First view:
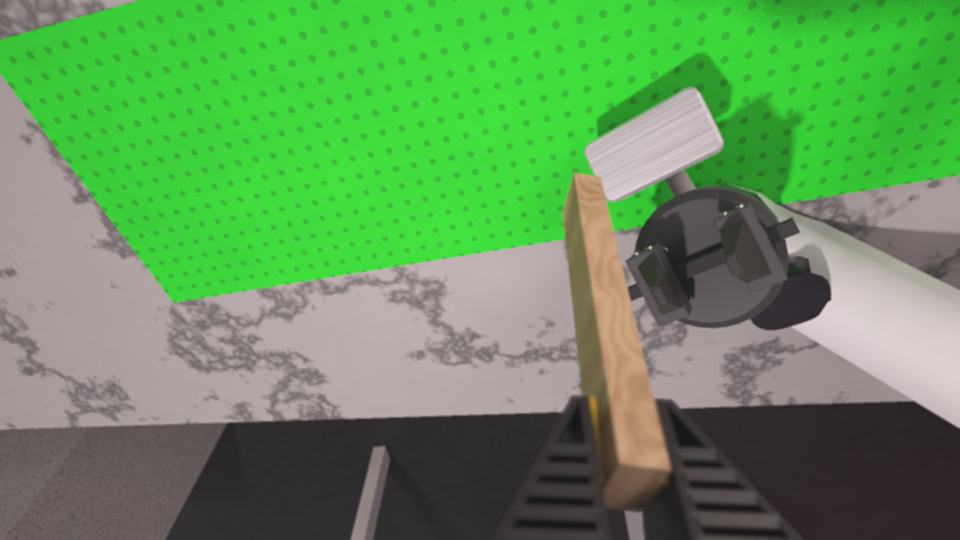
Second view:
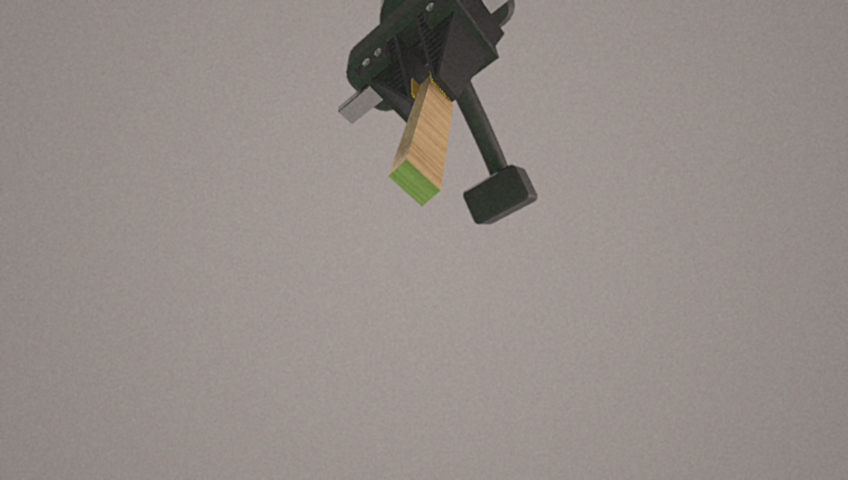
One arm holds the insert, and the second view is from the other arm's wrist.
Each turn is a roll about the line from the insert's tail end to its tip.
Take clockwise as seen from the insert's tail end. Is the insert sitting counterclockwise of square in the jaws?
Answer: No

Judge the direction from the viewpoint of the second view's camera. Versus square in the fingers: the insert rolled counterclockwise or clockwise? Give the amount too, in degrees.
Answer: 7° counterclockwise
